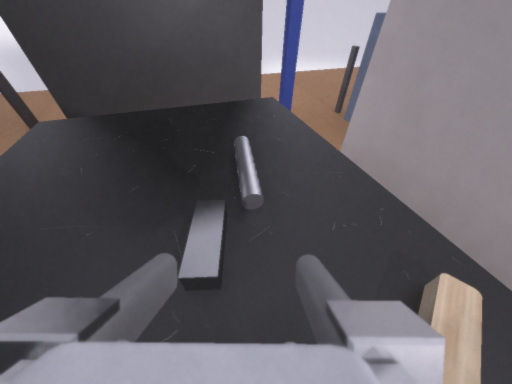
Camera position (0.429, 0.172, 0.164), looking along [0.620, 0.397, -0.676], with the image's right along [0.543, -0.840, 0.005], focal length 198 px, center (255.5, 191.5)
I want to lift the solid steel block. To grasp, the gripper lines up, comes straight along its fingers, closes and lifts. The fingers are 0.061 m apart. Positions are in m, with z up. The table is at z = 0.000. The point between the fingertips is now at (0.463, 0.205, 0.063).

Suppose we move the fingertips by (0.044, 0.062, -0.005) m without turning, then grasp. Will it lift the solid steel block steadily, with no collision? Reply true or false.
false
